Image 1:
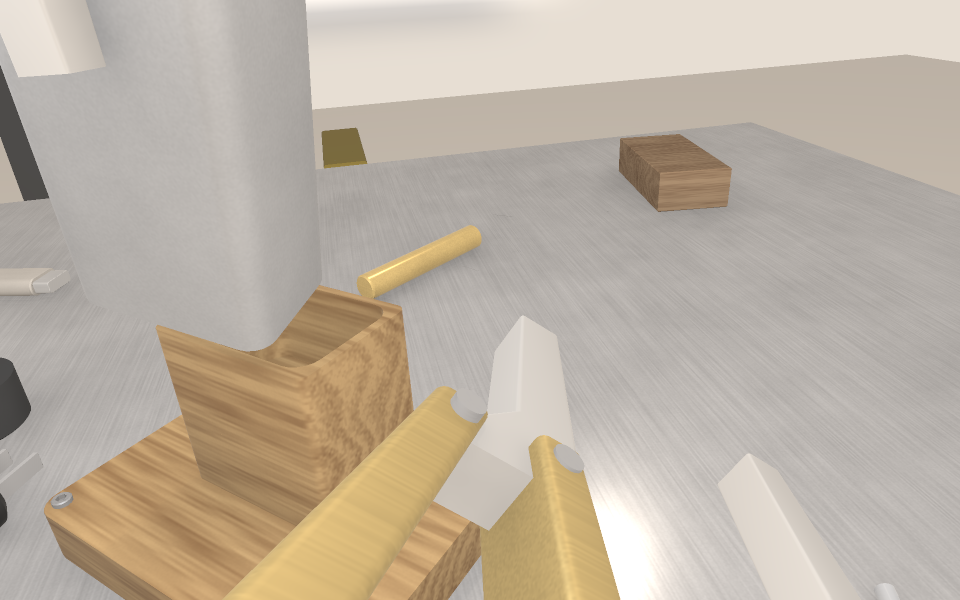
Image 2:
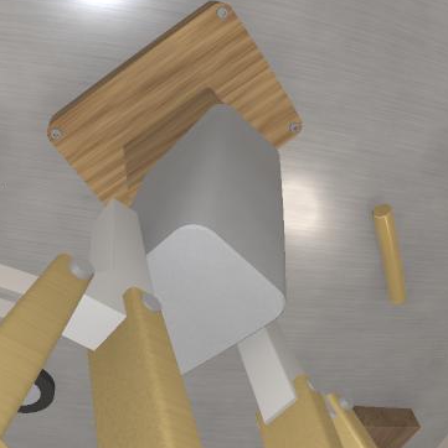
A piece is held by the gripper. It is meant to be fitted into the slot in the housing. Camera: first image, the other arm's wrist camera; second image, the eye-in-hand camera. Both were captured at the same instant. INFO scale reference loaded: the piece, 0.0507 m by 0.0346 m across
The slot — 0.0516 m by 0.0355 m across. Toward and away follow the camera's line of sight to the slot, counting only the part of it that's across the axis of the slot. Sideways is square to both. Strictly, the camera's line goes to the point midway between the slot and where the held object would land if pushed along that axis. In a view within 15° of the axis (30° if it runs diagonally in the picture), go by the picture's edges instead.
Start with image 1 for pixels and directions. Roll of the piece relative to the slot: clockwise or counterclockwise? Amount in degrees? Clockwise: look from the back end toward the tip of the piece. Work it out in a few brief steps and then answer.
Across its tip, its midline runs from (125, 260) to (297, 311)
Matched to the slot, that would run from (144, 247) to (281, 327)
So it's rolled about 15° counterclockwise
Answer: Counterclockwise, 15°

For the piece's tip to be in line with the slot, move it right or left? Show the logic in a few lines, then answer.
Tip at (209, 285), slot at (279, 317)
Gap along the axis ≈ 14.2 mm
Pushed straight in, it lands at (221, 333)
Its miss has a component of 60.2 px left
Scale that way ≈ 3.9 px/mm
Offset = 60.2 / 3.9 = 15.4 mm
Answer: Right

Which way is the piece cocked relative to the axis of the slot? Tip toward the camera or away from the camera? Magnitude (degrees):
Away, 17°

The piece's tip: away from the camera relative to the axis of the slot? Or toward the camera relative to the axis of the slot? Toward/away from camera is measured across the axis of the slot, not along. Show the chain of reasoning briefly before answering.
Image 1: tip at (209, 285), slot at (279, 317)
Image 2: tip at (209, 169), slot at (205, 189)
Let g be the gap along the axis, d the offset away from image 1's camera, and s the offset to the right in image 1
s ≈ -15.4 mm
In image 1 it looks 11.5 mm out along the axis: 0.9 g + 0.44 d + 0.02 s = 11.5
In image 2 it looks 4.8 mm across the axis (right is positive): 0.91 d - 0.42 s = 4.8
Solving: g = 14.0 mm, d = -1.8 mm
Answer: Toward

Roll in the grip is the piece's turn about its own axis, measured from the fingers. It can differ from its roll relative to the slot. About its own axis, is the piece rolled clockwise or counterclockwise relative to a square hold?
Clockwise

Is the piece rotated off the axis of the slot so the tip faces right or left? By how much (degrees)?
Left, 3°

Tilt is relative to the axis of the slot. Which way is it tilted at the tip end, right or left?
left
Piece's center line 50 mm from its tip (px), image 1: (172, 104)
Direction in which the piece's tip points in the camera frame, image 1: [-0.11, 0.75, 0.65]
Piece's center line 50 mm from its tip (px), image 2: (193, 240)
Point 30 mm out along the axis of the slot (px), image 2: (219, 223)
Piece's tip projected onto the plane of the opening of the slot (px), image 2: (203, 156)

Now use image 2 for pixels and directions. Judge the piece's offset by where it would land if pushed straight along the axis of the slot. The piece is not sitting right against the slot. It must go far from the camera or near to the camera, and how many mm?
Far from the camera, by 14.7 mm.

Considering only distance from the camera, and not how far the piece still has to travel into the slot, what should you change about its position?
Move it farther from the camera
